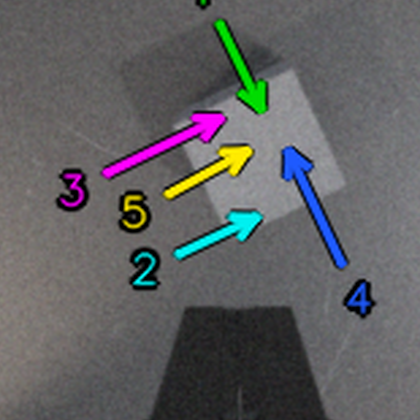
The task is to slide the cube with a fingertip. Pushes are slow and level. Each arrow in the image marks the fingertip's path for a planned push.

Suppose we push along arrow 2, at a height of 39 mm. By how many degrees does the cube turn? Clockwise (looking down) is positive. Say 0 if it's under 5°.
-27
